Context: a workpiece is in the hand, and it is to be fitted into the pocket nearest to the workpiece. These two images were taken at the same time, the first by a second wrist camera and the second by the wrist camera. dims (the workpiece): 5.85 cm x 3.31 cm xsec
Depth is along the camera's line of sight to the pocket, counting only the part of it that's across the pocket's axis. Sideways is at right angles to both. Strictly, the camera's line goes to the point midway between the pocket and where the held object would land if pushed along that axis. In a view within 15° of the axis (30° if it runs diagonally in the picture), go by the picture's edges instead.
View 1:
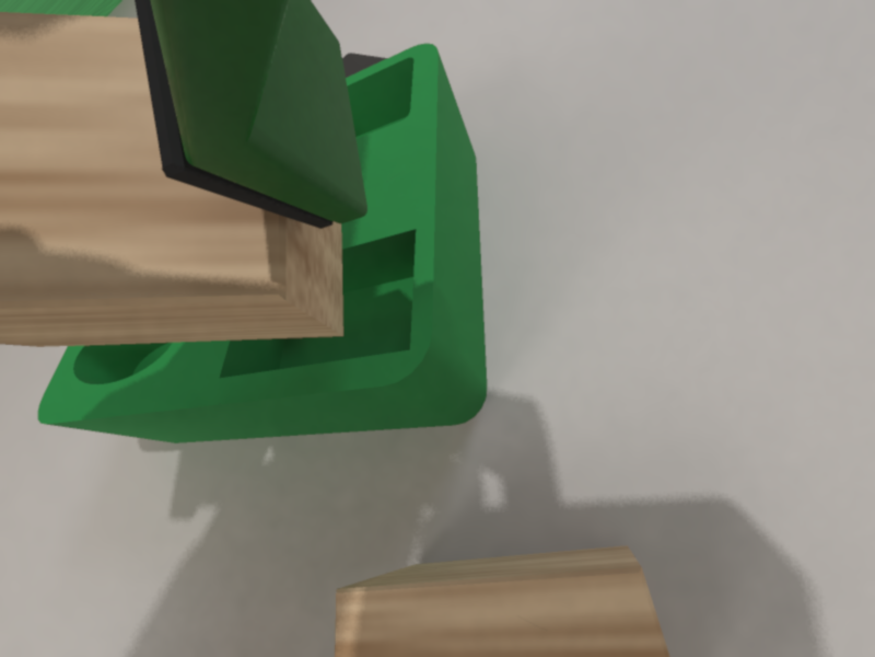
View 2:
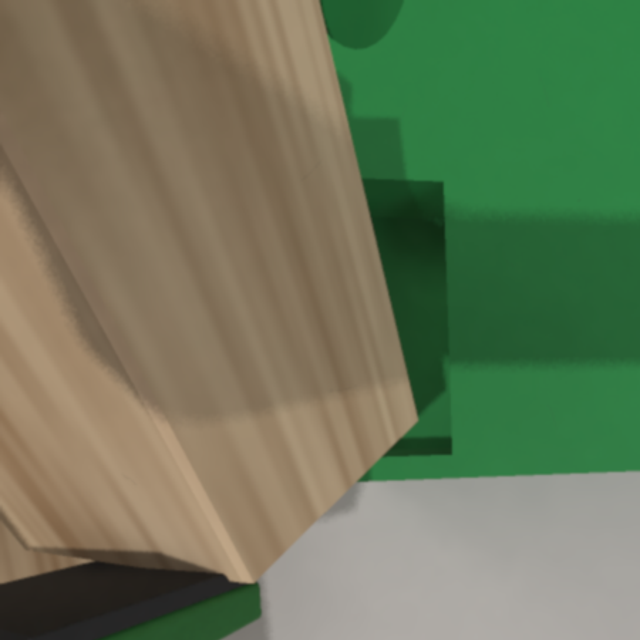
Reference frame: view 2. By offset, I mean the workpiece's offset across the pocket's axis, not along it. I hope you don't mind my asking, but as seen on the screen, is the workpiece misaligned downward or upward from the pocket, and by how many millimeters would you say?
Upward, 5 mm
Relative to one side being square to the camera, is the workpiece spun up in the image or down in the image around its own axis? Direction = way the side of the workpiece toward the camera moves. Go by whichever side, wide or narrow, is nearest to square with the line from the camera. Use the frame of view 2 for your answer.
down
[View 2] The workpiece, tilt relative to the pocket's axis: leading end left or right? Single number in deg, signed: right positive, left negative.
18
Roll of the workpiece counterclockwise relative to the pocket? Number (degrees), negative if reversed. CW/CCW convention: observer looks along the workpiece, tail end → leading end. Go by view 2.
1
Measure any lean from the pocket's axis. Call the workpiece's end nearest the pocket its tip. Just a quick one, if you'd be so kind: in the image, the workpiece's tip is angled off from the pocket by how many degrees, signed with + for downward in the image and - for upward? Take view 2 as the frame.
-27°
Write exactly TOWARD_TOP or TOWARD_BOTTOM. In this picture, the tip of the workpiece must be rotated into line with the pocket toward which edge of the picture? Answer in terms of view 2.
TOWARD_BOTTOM
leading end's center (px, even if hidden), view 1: (201, 263)
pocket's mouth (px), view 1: (314, 305)
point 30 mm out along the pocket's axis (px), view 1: (218, 238)
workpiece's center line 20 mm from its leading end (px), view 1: (130, 224)
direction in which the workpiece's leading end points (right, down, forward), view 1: [-0.09, 0.11, 0.99]
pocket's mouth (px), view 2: (366, 319)
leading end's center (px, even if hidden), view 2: (284, 248)
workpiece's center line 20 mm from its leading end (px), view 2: (165, 275)
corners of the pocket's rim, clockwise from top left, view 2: (273, 175), (443, 181), (452, 454), (287, 460)
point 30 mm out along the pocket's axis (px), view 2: (307, 282)
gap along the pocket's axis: 2.9 cm
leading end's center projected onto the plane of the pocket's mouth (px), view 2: (347, 293)
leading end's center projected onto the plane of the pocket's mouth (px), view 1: (296, 321)
